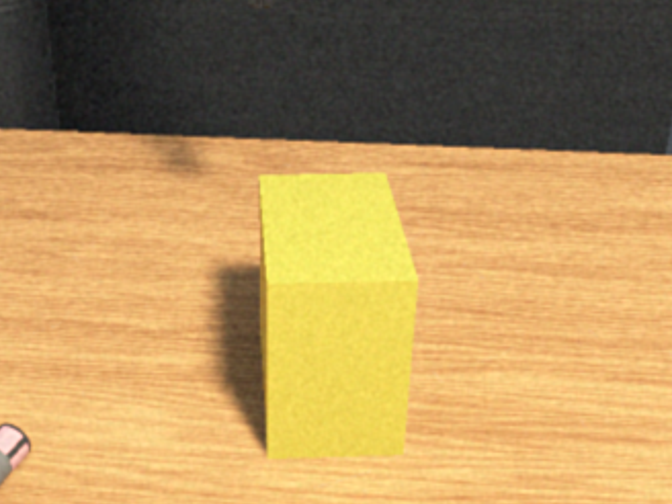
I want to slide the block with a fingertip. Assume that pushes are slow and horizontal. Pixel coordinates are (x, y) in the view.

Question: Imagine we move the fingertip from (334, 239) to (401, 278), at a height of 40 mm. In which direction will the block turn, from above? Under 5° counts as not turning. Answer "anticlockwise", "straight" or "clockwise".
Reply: clockwise
